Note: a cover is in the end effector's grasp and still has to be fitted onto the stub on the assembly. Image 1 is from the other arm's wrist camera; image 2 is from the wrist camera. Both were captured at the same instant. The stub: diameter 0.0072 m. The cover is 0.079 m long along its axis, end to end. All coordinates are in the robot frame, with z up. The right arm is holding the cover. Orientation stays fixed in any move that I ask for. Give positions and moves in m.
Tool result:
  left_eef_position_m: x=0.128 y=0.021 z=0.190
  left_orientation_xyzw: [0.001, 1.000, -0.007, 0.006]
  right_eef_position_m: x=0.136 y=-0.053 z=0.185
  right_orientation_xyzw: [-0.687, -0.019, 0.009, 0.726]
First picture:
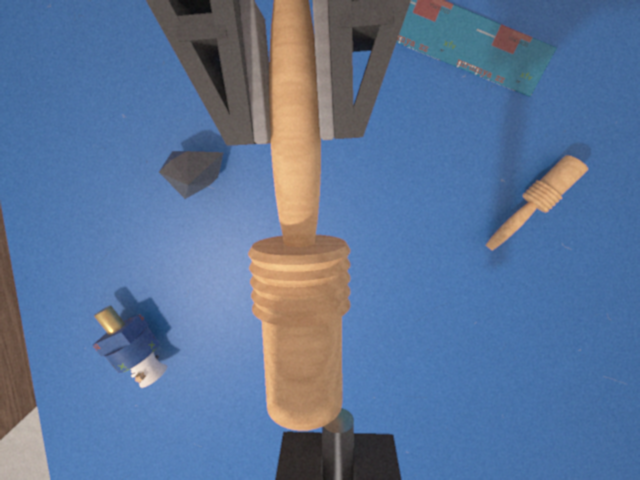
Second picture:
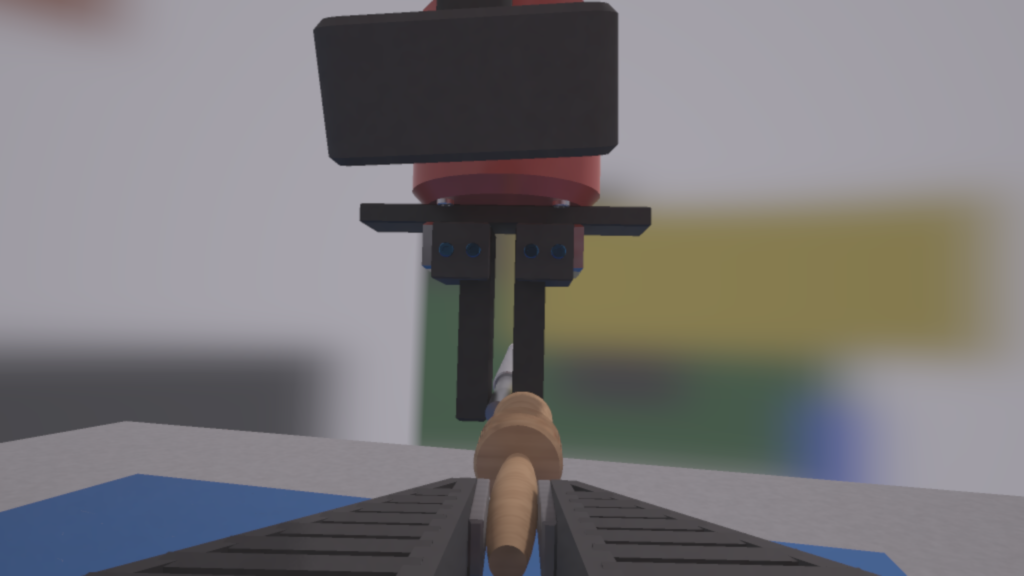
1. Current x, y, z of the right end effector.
x=0.136 y=-0.053 z=0.185
